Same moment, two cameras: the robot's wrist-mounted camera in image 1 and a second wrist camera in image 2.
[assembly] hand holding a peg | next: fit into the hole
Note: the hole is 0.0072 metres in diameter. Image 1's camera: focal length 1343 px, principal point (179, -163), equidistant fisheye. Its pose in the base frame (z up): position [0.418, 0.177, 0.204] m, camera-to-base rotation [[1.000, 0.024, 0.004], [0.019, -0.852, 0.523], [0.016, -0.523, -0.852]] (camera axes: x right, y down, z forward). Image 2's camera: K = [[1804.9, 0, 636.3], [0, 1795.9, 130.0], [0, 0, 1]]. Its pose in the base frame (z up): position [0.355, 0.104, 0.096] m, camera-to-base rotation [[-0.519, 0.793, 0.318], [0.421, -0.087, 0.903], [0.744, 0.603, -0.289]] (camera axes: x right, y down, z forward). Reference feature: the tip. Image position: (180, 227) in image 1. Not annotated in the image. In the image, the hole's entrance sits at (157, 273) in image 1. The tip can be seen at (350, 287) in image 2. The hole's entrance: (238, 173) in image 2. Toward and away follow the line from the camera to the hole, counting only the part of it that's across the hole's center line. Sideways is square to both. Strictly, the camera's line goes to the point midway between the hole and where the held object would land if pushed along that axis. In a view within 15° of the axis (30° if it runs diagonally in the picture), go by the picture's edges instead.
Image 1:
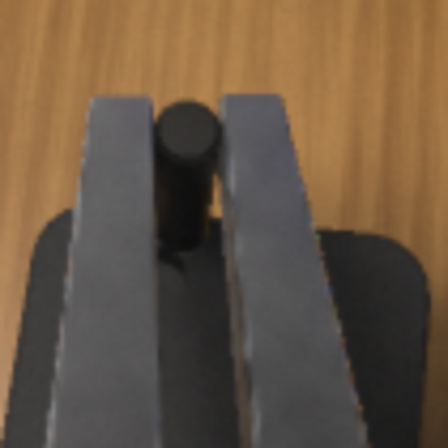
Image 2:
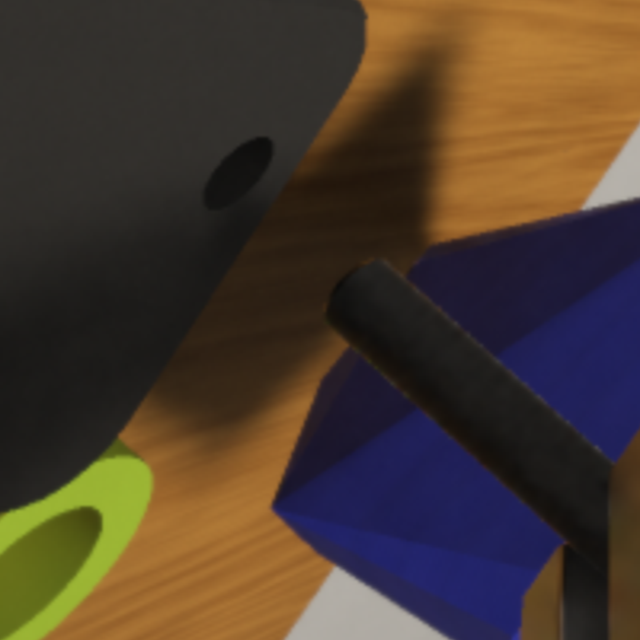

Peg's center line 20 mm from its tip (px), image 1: (184, 179)
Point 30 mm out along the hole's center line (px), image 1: (158, 210)
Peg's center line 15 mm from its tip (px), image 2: (490, 413)
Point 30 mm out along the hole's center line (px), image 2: (522, 426)
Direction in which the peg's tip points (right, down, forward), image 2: [-0.74, -0.60, 0.29]
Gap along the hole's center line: 11.5 mm
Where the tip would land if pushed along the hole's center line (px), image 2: (248, 195)
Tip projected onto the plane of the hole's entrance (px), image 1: (179, 250)
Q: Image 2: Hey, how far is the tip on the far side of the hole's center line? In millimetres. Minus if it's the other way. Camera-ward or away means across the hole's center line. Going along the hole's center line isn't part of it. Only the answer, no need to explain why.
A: 4.0
